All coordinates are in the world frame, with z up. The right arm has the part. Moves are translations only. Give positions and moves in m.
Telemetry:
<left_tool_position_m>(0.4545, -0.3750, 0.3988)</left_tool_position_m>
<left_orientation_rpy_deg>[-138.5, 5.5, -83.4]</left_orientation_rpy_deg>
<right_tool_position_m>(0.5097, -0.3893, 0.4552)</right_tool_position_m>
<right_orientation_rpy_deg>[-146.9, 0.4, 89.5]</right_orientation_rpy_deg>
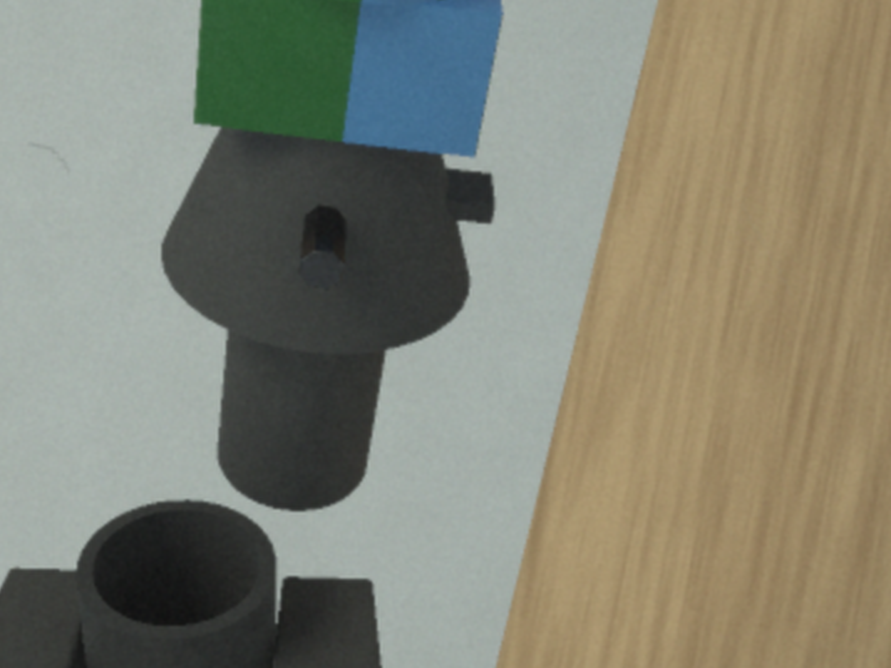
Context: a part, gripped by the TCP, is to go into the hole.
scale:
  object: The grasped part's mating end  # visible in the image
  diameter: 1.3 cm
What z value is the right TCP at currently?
0.4552 m
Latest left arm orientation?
[-138.5, 5.5, -83.4]
